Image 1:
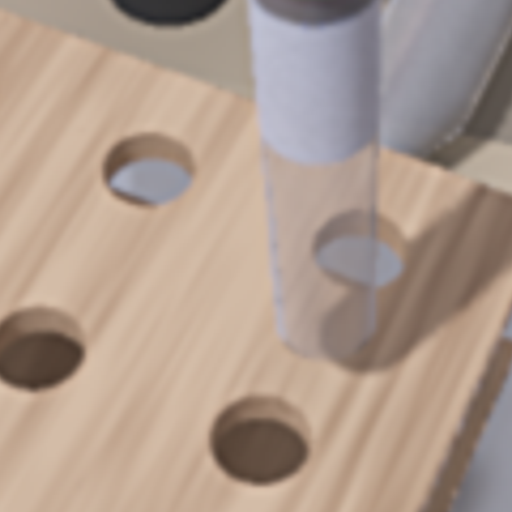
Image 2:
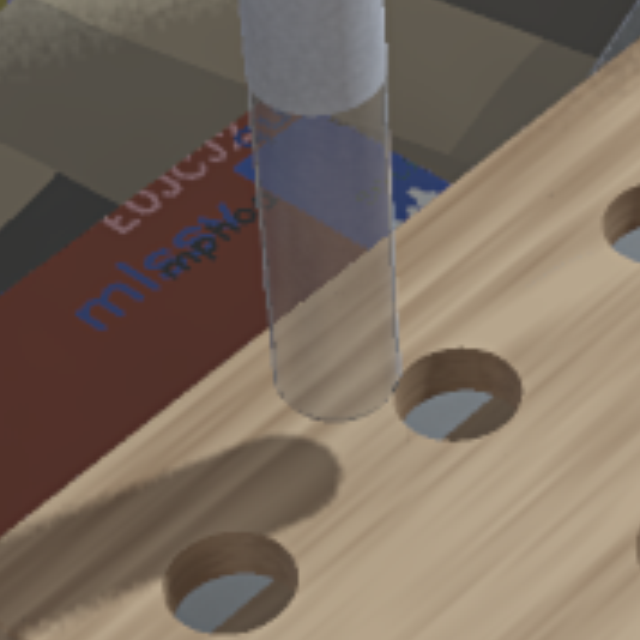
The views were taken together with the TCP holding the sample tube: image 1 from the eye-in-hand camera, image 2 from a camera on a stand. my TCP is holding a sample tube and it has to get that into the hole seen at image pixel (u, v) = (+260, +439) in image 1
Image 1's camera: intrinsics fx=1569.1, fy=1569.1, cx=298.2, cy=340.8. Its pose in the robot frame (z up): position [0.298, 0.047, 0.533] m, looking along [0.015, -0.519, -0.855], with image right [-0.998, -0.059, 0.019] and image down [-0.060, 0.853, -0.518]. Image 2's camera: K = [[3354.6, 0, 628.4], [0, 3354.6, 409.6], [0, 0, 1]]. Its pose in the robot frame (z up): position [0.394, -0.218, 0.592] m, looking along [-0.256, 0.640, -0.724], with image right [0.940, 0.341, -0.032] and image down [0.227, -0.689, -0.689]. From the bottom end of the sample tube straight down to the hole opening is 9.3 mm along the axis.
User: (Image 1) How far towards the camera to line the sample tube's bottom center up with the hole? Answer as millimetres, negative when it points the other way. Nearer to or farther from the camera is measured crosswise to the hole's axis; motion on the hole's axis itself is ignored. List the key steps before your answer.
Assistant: Image 1: bottom at (325, 323), hole at (260, 439)
Image 2: bottom at (337, 380), hole at (457, 394)
Let g be the gap along the axis, d the offset away from image 1's camera, and s the offset to the right in image 1
s ≈ 6.7 mm
In image 1 it looks 12.6 mm out along the axis: 0.46 g + 0.89 d - 0.04 s = 12.6
In image 2 it looks 2.1 mm out along the axis: 0.7 g - 0.66 d + 0.29 s = 2.1
Solving: g = 9.3 mm, d = 9.6 mm
=> +9.6

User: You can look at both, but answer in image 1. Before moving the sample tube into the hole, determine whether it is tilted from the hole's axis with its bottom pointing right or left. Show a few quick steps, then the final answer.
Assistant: Bottom at (325, 323)
30 mm back along its center line: (320, 151)
If it were straight, that would be at (336, 151)
The difference has a component of 16.0 px left
At about 10.85 px/mm, that's 16.0 / 10.85 = 1.5 mm
Its back end leans asin(1.5 / 30) = 3° that way, so its bottom points right
=> Right

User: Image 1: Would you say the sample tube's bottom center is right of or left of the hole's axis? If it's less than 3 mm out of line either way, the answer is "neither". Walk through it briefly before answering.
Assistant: Bottom at (325, 323), hole at (260, 439)
Gap along the axis ≈ 9.3 mm
Pushed straight in, it lands at (322, 366)
Its miss has a component of 59.6 px right
Scale that way ≈ 8.93 px/mm
Offset = 59.6 / 8.93 = 6.7 mm
=> Right
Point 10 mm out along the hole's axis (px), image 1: (260, 395)
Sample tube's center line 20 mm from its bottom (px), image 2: (325, 209)
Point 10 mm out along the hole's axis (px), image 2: (449, 313)
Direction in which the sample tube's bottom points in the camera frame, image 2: [-0.02, 0.68, 0.73]
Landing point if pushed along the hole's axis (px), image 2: (347, 455)

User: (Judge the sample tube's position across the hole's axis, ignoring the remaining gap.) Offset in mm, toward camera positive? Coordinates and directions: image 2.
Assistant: 5.8 mm

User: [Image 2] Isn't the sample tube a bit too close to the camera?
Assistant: Yes
